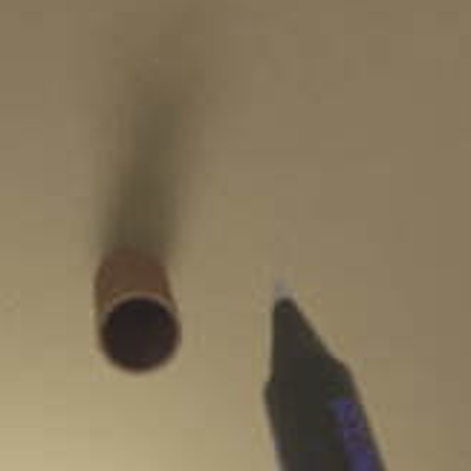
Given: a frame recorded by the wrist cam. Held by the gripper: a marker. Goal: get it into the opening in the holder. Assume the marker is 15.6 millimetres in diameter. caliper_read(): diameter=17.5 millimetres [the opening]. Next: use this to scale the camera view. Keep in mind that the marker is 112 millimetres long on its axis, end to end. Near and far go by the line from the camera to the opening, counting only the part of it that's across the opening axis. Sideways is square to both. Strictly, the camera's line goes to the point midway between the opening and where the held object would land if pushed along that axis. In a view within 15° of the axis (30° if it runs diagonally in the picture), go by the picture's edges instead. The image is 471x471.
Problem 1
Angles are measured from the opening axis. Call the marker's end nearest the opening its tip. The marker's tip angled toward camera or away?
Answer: toward
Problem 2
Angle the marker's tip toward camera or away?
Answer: away
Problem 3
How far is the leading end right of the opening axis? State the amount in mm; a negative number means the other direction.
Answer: 30.9
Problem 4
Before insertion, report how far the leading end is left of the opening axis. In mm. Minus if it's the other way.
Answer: -30.9
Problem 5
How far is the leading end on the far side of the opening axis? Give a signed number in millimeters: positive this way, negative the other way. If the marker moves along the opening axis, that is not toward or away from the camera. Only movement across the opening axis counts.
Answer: -8.4
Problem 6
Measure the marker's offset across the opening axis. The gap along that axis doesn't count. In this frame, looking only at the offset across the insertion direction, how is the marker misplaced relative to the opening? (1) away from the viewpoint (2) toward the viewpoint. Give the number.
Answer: 2
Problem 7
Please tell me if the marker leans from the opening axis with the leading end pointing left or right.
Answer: right
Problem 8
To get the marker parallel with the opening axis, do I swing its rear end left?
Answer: no
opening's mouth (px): [139, 334]
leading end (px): [277, 284]
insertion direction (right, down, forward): [-0.04, -0.44, 0.90]
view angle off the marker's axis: 33°
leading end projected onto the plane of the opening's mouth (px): [254, 249]
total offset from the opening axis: 32.0 mm
